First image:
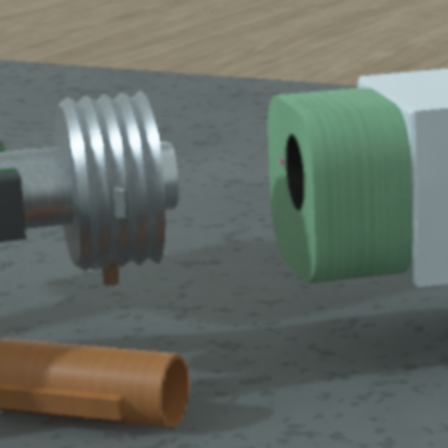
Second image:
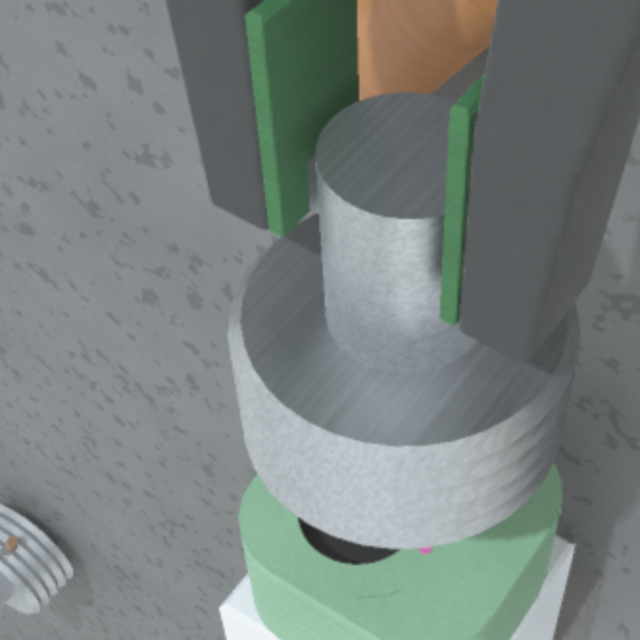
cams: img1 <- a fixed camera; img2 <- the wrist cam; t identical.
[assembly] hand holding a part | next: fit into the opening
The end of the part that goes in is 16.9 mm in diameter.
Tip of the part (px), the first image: [172, 175]
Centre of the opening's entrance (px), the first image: [295, 172]
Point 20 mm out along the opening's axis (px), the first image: [215, 180]
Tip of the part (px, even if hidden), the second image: [404, 431]
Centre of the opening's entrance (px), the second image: [359, 509]
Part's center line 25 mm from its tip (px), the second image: [405, 315]
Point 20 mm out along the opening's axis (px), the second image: [356, 439]
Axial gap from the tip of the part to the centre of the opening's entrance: 29.0 mm
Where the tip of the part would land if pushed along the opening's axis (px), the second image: [402, 536]
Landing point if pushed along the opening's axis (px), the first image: [286, 164]

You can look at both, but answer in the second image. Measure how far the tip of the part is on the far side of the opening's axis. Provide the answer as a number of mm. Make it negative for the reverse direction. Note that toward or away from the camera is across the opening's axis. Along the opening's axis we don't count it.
-4.9

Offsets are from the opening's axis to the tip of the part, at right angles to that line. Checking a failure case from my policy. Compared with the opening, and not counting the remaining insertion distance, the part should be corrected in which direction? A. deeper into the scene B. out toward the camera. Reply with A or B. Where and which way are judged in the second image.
A

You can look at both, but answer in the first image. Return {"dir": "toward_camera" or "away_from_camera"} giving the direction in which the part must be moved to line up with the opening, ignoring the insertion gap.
{"dir": "toward_camera"}
